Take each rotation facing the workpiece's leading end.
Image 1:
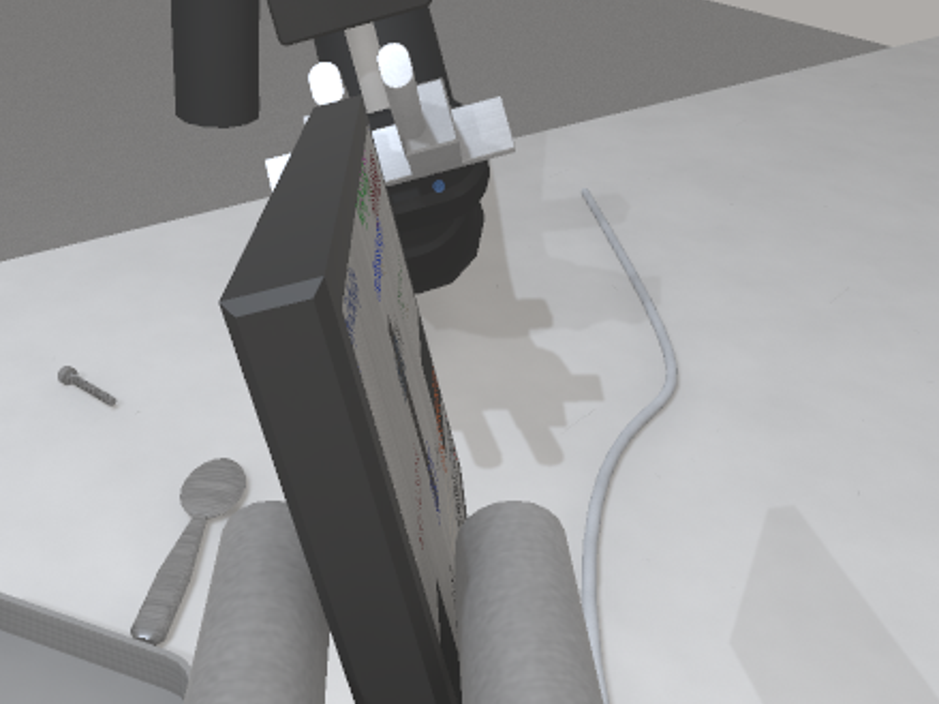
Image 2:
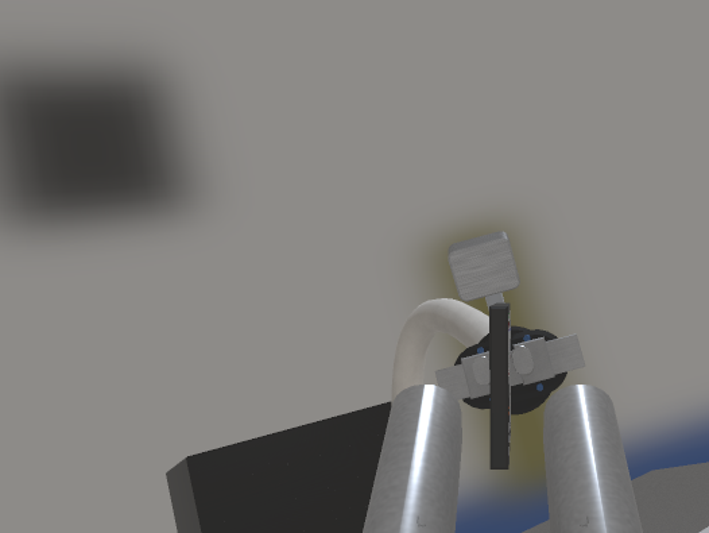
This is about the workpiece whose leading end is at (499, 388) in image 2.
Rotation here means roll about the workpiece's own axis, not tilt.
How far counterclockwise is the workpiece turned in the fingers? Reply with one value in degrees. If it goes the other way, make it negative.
-15
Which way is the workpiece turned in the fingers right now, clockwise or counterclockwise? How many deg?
15° clockwise
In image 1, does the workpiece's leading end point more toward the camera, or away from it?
away
